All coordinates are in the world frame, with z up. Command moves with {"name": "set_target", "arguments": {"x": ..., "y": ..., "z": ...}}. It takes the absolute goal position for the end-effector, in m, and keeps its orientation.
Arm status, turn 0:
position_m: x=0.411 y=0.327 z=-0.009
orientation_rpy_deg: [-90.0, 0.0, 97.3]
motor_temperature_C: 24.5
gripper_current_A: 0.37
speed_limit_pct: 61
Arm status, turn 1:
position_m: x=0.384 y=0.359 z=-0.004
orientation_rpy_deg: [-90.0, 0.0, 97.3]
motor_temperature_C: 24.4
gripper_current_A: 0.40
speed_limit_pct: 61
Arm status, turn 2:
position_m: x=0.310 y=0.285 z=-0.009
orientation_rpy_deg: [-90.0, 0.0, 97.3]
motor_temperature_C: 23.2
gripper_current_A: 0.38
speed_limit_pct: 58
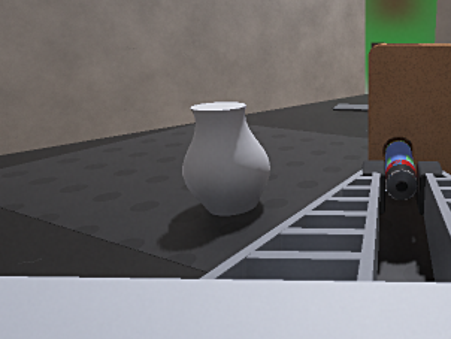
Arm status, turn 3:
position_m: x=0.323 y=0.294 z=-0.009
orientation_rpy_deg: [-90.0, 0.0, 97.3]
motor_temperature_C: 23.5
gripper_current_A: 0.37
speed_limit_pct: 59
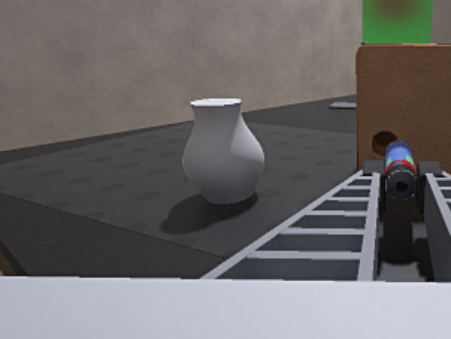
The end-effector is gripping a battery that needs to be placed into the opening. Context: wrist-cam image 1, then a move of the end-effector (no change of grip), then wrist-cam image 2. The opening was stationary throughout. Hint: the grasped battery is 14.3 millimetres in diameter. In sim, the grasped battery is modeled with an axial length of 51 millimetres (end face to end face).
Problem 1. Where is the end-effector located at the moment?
x=0.323 y=0.294 z=-0.009

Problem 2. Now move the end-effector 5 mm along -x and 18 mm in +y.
{"name": "set_target", "arguments": {"x": 0.318, "y": 0.312, "z": -0.009}}

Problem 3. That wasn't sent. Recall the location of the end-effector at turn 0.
x=0.411 y=0.327 z=-0.009

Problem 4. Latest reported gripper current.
0.37 A
